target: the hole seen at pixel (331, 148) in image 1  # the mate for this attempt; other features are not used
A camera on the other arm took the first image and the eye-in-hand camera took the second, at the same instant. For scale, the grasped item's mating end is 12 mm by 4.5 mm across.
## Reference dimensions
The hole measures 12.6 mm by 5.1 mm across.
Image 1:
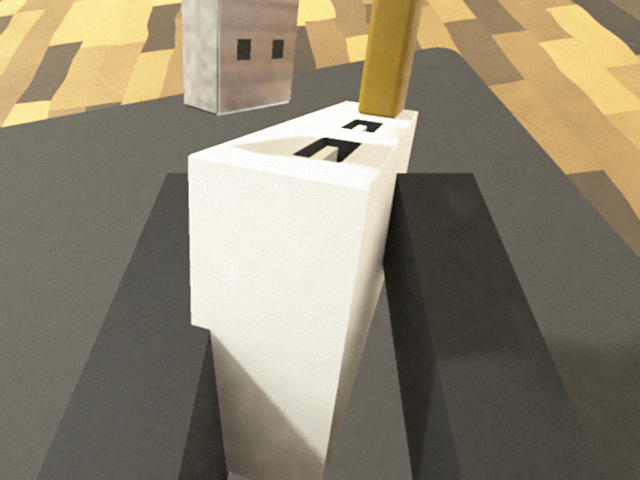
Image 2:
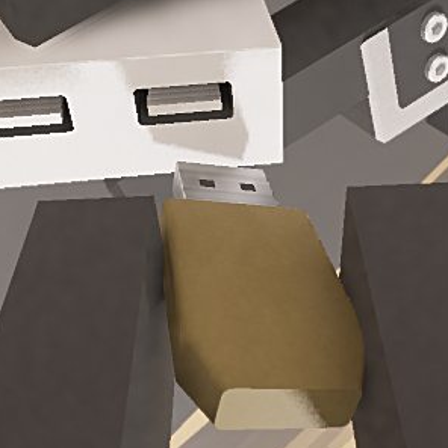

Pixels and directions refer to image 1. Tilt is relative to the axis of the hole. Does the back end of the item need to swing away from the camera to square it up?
Yes
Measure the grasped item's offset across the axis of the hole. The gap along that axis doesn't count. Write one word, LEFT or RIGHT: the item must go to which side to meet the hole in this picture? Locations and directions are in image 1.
RIGHT
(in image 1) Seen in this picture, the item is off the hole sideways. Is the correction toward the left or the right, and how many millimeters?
Toward the right, 10.0 mm
